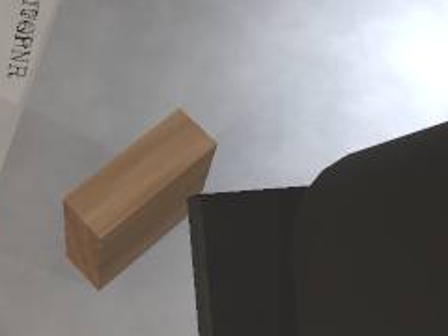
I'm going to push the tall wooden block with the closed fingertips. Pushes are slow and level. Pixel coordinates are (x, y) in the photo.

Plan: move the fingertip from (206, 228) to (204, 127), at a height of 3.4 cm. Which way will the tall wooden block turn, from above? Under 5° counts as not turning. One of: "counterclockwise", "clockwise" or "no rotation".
counterclockwise

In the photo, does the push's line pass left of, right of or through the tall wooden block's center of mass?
Right of it

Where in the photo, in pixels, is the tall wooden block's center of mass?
(136, 204)
